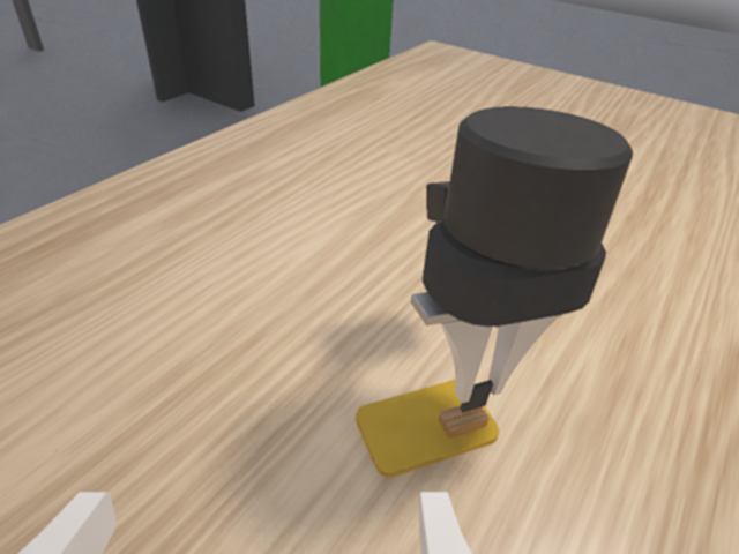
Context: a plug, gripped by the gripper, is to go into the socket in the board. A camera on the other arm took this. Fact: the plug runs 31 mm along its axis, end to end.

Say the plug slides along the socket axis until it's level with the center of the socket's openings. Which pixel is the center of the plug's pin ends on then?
(470, 414)
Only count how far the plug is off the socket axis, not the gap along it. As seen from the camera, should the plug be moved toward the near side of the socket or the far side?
near
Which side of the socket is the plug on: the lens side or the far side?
the far side
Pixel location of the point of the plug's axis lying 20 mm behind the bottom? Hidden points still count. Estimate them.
(476, 395)
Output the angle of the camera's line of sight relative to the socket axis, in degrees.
38.3
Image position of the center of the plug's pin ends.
(470, 413)
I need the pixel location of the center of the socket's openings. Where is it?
(464, 415)
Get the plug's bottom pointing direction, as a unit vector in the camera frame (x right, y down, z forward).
[-0.03, 0.69, 0.72]
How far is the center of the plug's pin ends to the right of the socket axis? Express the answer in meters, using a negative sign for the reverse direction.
0.0034
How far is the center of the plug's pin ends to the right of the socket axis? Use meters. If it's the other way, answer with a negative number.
0.0034
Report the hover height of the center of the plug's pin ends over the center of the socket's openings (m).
0.0018
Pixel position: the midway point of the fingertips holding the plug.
(477, 394)
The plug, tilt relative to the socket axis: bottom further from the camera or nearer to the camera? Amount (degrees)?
6.2° further
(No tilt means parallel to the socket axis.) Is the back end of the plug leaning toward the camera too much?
Yes
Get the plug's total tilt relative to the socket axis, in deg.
6.3
